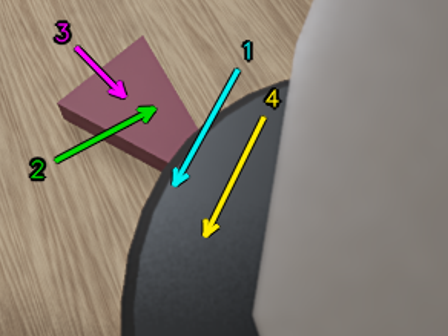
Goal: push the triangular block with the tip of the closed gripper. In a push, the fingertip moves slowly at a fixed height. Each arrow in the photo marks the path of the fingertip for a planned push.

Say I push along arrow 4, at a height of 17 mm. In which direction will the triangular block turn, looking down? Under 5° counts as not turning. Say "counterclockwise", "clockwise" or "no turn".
clockwise

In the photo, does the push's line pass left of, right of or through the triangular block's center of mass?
Right of it
